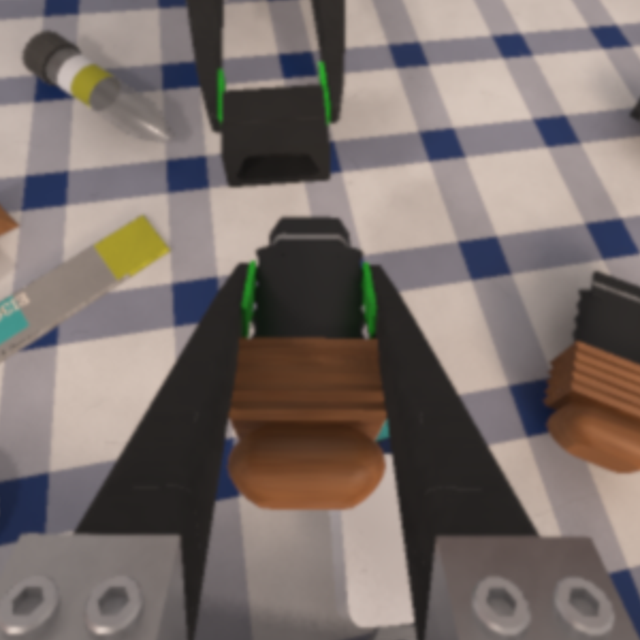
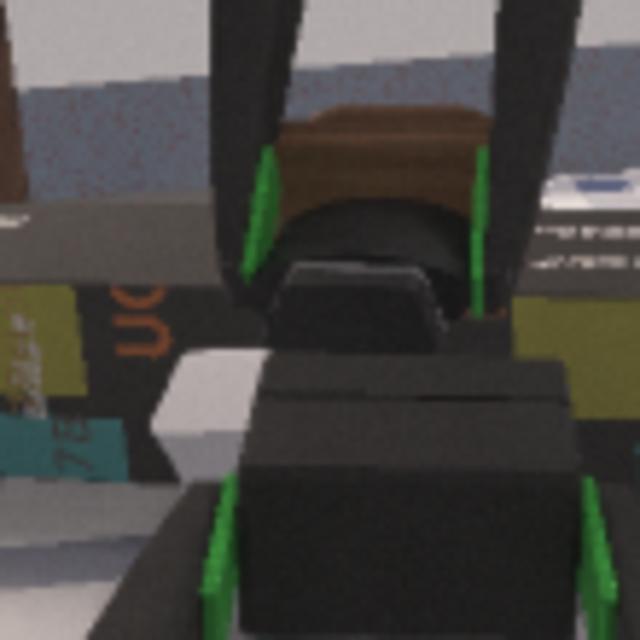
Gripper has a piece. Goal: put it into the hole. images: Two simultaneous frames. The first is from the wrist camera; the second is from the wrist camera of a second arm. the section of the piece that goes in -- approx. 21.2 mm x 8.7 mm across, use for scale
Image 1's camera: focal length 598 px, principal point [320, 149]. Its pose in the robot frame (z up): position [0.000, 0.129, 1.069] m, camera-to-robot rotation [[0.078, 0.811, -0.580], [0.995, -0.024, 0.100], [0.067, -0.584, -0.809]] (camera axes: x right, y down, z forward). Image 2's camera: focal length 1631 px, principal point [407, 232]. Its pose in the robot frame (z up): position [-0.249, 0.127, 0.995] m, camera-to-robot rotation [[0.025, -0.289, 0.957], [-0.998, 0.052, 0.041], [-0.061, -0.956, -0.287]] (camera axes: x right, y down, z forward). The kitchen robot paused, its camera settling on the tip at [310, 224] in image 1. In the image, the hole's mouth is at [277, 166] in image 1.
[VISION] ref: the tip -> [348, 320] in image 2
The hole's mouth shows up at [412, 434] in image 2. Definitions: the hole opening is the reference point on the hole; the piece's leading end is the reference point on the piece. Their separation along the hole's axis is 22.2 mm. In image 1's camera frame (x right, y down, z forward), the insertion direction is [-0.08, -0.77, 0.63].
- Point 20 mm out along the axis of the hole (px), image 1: [280, 225]
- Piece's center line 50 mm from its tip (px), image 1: [307, 435]
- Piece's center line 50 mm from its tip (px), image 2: [396, 197]
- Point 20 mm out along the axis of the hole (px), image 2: [415, 352]
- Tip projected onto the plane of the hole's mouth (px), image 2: [336, 408]
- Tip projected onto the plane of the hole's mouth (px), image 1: [304, 158]

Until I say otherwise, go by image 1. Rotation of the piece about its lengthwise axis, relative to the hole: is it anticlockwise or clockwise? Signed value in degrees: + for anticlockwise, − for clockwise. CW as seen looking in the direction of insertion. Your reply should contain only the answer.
-2

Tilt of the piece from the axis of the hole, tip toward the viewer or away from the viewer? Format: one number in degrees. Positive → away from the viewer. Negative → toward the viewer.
-3

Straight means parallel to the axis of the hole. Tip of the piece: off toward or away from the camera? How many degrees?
Toward, 3°

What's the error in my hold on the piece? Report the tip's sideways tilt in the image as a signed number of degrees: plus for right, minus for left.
5°

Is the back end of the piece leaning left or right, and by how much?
Left, 5°

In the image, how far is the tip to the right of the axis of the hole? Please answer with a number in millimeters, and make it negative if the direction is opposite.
7.8

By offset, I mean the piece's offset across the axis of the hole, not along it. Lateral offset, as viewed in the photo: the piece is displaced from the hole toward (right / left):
Right

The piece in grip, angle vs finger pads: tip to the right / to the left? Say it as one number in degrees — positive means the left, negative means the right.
0

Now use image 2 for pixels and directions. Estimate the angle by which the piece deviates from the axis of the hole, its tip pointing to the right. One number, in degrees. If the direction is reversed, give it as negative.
-5

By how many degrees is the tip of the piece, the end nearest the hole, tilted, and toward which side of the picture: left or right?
5° to the left
